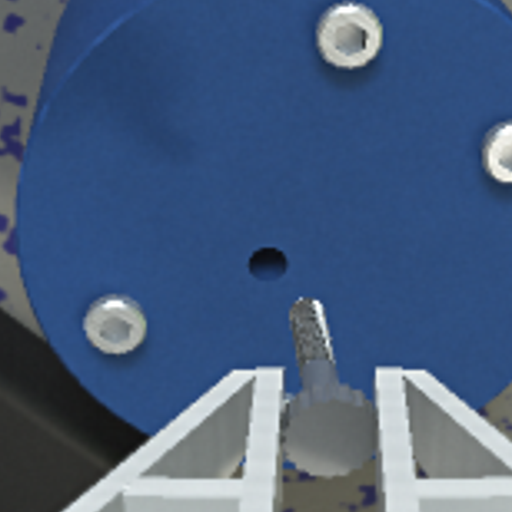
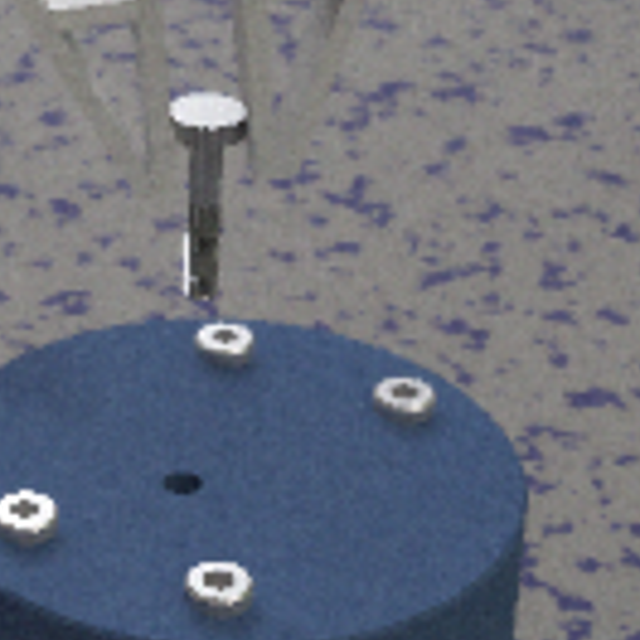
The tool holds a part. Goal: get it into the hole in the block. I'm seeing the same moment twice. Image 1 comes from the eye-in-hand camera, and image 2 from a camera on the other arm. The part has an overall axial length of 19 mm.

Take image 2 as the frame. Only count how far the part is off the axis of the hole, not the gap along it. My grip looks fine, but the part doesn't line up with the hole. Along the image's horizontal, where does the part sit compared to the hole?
To the right of it.
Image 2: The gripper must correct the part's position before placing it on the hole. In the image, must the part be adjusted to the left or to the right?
To the left
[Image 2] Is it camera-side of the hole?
No.
